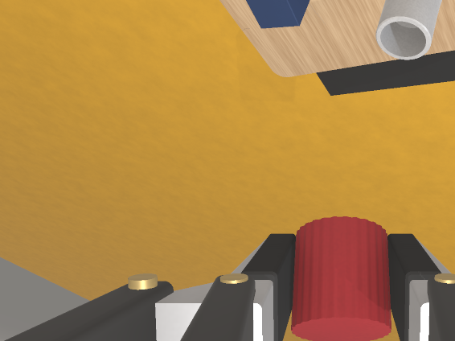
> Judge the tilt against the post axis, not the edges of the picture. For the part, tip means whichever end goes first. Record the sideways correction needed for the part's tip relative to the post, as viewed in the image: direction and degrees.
Right, 14°
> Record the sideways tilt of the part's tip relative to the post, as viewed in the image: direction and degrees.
Left, 14°
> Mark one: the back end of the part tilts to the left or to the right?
right
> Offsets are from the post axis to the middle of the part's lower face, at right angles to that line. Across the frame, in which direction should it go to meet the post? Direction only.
right
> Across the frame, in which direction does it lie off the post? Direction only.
left
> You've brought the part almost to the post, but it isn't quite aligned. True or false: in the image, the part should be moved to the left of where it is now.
False
